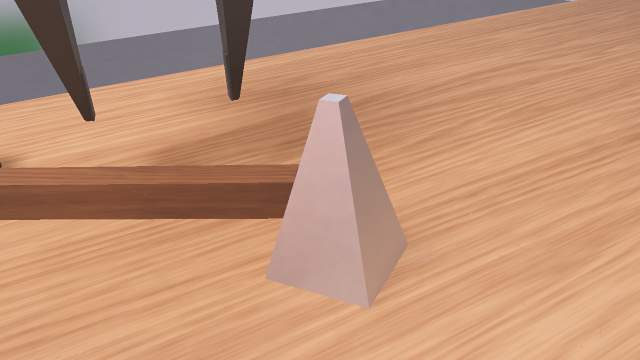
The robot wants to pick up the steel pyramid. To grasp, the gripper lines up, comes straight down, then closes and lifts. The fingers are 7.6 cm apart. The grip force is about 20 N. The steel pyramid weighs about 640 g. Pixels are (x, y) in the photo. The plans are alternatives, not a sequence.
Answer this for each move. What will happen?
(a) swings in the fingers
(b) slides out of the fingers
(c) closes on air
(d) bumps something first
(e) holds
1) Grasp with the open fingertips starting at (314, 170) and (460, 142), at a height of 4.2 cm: d
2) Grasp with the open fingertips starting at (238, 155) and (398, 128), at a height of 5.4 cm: b
